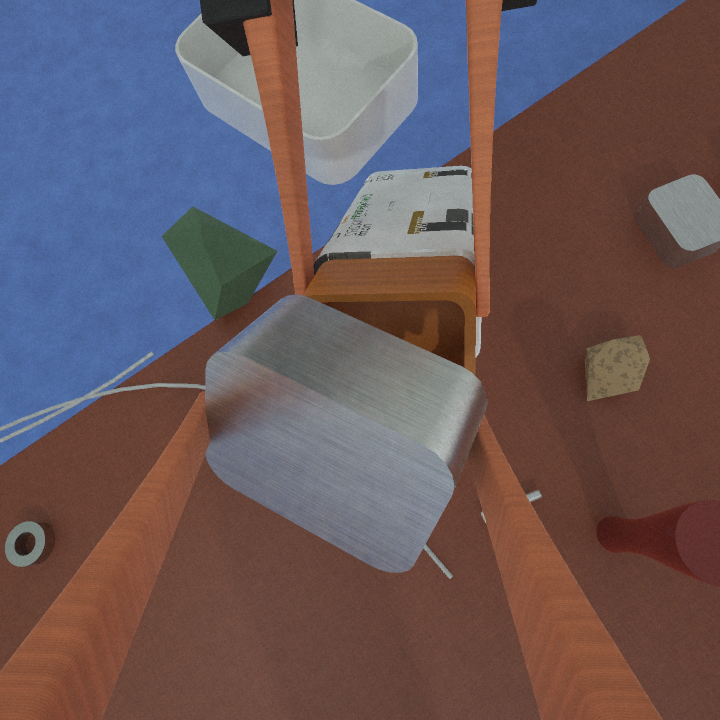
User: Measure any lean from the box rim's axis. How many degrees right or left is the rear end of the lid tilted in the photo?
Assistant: 14° left.
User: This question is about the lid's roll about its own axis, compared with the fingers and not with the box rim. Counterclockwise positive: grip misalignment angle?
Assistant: -9°
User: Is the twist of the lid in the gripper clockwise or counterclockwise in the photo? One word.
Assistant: clockwise
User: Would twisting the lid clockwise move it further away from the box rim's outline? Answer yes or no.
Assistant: Yes
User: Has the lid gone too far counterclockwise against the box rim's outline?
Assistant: No
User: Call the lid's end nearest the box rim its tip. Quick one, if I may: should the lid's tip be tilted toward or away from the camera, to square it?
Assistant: Away
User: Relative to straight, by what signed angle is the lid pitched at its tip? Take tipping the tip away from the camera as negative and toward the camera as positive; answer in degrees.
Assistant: +4°
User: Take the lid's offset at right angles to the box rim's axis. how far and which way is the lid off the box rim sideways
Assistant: 2.9 mm left
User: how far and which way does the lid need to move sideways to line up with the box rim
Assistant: 2.9 mm right
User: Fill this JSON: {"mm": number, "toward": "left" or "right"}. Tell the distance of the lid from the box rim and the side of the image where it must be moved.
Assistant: {"mm": 2.9, "toward": "right"}
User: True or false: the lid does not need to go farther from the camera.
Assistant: True
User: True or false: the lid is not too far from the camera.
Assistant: False
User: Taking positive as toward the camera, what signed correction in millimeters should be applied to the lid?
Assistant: +1.2 mm
